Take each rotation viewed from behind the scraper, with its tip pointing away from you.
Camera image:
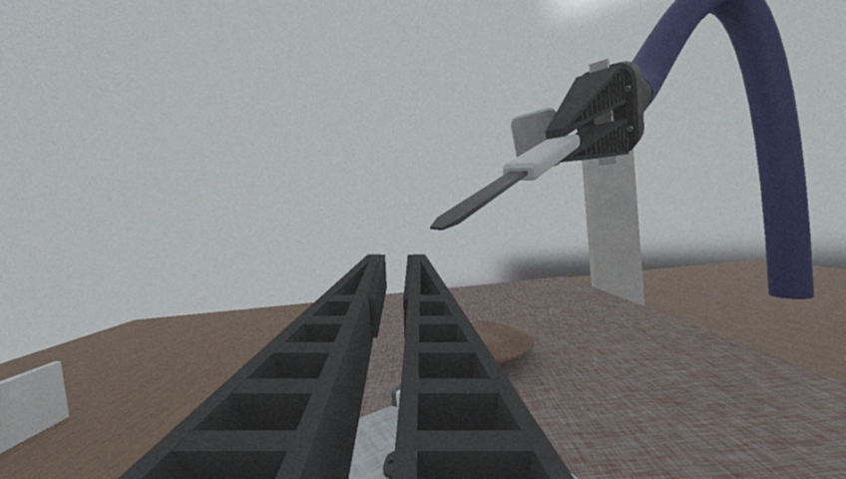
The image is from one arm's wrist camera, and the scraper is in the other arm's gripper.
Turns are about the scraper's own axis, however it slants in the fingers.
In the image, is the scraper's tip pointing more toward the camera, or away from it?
Toward
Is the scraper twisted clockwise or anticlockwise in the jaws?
Anticlockwise
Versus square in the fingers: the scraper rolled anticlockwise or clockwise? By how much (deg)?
6° anticlockwise
